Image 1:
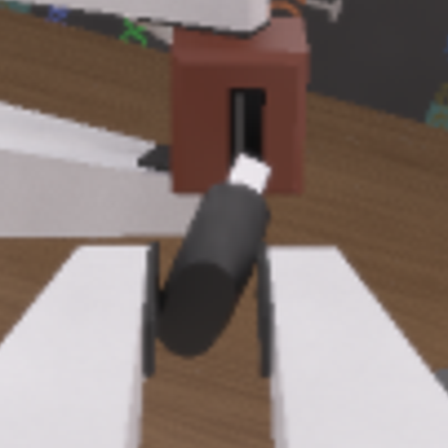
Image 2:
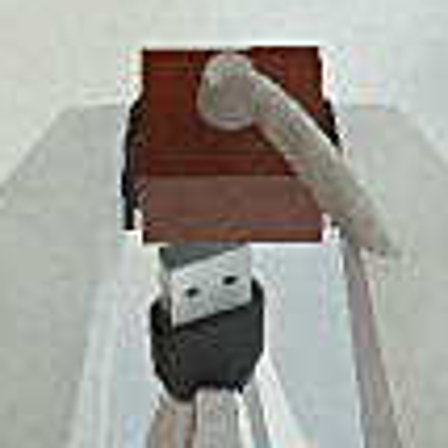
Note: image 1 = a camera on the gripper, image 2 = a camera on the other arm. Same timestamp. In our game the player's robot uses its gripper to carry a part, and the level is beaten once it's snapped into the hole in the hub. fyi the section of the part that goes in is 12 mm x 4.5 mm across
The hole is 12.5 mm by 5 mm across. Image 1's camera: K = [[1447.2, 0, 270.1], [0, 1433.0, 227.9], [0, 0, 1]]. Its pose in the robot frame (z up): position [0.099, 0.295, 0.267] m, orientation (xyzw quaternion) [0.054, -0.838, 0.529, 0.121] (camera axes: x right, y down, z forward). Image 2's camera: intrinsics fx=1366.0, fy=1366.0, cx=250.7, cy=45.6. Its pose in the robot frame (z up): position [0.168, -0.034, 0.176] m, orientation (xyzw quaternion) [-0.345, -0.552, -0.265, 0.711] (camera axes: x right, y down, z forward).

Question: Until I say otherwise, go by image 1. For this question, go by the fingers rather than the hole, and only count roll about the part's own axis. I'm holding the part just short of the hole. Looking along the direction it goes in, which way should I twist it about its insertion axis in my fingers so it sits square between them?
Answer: Counterclockwise
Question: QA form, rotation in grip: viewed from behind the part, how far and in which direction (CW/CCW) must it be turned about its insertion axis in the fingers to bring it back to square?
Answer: 21° CCW
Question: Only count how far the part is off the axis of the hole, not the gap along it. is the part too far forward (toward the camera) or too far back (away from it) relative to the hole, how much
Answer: too far back, 3.5 mm
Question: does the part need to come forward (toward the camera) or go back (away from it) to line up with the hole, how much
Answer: forward, 3.5 mm
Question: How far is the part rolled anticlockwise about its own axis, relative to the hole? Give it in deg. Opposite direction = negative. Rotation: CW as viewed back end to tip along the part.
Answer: -21
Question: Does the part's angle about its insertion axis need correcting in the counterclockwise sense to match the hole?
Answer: Yes.
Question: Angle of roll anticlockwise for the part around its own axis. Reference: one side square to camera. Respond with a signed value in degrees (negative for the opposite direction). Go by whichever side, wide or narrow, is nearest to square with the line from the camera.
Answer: -3
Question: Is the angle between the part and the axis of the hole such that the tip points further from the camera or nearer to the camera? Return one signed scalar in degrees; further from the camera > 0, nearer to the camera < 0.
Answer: +1
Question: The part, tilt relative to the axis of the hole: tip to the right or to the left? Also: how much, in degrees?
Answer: right, 10°
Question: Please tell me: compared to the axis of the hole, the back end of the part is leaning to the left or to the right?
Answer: left
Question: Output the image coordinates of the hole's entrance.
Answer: [246, 129]
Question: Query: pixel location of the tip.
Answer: [237, 198]
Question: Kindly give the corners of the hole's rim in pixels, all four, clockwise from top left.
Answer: [228, 87], [265, 87], [263, 171], [227, 170]
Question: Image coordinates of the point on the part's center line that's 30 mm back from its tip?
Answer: [195, 309]
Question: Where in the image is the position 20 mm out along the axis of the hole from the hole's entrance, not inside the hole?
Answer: [249, 190]
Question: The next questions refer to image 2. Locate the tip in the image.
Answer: [204, 246]
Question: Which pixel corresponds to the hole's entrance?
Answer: [230, 177]
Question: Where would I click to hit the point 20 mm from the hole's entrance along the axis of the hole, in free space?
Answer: [231, 257]
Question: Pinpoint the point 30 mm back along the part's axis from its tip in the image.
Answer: [209, 378]
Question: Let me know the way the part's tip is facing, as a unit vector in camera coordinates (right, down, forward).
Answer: [0.00, -0.75, -0.66]
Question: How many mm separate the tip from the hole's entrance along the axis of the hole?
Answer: 14.7 mm
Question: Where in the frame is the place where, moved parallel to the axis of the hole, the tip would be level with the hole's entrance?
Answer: [202, 186]
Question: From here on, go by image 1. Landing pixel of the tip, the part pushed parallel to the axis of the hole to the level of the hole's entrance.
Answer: [236, 153]
